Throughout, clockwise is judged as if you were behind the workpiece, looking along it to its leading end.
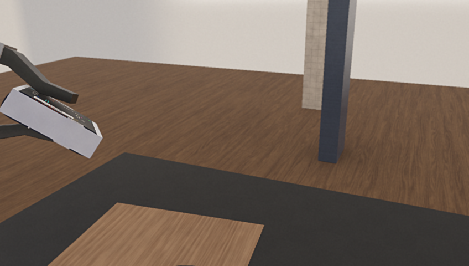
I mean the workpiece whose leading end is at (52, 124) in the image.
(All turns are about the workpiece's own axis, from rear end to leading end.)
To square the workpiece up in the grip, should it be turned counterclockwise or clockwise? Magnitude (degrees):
13 degrees clockwise
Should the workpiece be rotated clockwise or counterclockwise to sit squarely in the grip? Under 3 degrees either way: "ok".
clockwise
